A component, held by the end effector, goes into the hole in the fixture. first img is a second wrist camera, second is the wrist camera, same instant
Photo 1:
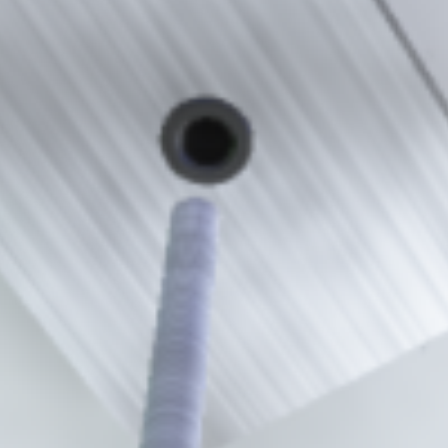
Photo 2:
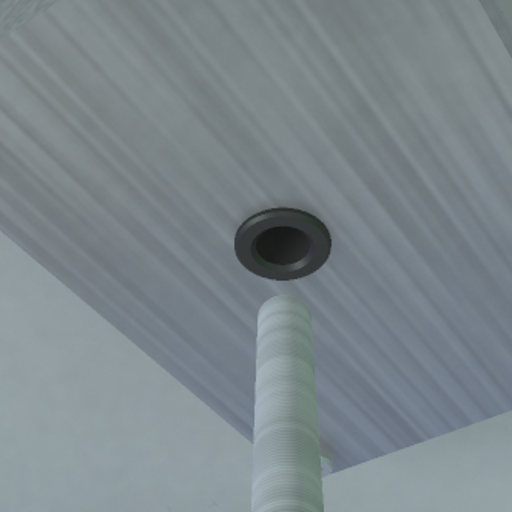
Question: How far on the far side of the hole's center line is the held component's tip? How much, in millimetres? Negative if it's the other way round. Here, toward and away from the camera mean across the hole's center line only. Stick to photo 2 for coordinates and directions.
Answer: -3.6
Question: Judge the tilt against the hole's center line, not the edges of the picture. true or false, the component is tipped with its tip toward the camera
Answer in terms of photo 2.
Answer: false
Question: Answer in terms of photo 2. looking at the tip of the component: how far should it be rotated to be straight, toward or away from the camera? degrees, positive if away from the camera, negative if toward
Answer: -17.7°
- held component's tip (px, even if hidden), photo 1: (196, 213)
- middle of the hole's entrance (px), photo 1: (206, 143)
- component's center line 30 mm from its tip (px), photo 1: (173, 413)
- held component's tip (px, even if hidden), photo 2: (284, 316)
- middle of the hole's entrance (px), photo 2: (282, 249)
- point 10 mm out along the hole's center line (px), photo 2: (283, 311)
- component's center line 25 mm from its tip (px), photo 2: (286, 471)
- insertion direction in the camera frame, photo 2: [-0.01, -0.68, 0.73]
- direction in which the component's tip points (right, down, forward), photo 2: [-0.01, -0.43, 0.90]
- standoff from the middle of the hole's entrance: 13.8 mm
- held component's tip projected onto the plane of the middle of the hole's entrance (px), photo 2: (283, 228)
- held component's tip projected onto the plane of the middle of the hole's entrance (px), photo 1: (205, 170)
